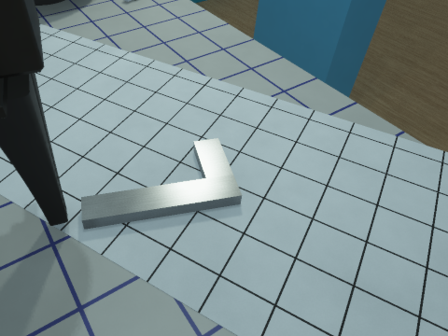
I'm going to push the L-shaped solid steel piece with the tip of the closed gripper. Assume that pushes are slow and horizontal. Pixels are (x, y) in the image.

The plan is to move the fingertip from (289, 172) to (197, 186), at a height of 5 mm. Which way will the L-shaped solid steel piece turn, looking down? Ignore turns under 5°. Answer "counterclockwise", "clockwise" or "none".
none
